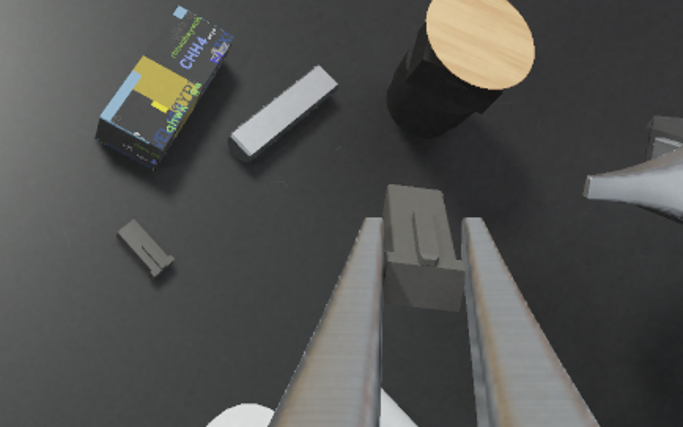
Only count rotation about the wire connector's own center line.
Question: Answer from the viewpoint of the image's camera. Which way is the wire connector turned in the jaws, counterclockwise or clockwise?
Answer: Clockwise
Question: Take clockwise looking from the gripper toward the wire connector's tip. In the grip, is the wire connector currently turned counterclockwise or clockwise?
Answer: Clockwise
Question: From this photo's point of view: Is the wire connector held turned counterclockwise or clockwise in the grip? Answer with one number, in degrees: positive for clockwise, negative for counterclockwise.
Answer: 10
